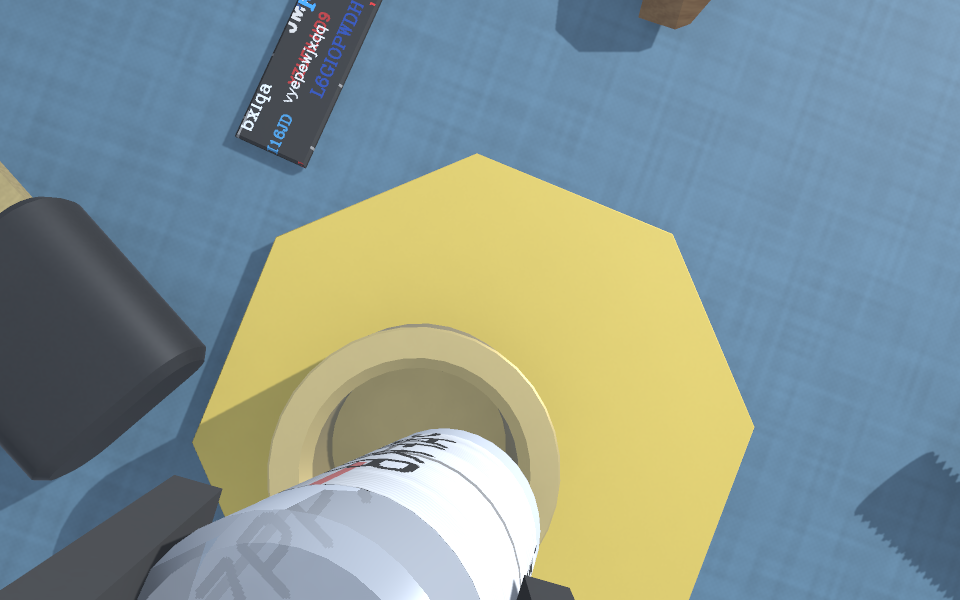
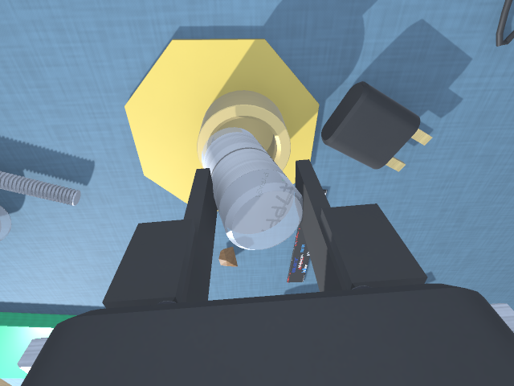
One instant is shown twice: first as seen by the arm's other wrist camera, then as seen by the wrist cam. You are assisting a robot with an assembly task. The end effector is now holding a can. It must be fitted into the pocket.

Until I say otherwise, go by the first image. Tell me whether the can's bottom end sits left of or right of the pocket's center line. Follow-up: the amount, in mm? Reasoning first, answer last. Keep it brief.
Leading end at (448, 521), pocket at (415, 473)
Gap along the axis ≈ 8.7 mm
Pushed straight in, it lands at (447, 504)
Its miss has a component of 32.6 px right
Scale that way ≈ 5.53 px/mm
Offset = 32.6 / 5.53 = 5.9 mm
Answer: Right, 5.9 mm
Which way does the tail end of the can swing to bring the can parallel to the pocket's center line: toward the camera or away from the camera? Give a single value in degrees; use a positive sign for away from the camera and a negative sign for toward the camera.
4
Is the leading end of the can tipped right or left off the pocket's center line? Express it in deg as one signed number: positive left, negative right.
-15
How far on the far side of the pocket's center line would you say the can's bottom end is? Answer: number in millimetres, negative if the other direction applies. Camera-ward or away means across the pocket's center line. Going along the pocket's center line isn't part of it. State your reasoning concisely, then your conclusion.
The first image: leading end at (448, 521), pocket at (415, 473)
The second image: leading end at (230, 154), pocket at (244, 151)
Let g be the gap along the axis, d the offset away from the first image's camera, and s the offset to the right in the first image
s ≈ 5.9 mm
In the first image it looks 7.0 mm out along the axis: 0.26 g + 0.96 d - 0.09 s = 7.0
In the second image it looks 1.1 mm out along the axis: 0.46 g - 0.84 d + 0.28 s = 1.1
Solving: g = 8.8 mm, d = 5.5 mm
Answer: 5.5
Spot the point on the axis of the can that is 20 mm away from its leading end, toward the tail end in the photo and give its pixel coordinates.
(412, 561)
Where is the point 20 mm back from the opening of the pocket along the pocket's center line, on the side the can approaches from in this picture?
(410, 510)
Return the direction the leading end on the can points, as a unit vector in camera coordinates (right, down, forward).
[0.20, 0.08, 0.98]
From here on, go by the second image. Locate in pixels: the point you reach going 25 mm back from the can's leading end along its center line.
(243, 177)
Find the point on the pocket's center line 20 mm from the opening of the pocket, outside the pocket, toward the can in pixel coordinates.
(244, 170)
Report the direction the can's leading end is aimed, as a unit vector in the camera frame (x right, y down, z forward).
[-0.30, -0.55, 0.78]
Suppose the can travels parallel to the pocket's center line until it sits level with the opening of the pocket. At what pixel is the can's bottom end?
(230, 147)
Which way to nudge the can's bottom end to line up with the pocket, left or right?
Right
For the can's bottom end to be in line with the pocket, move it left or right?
Right
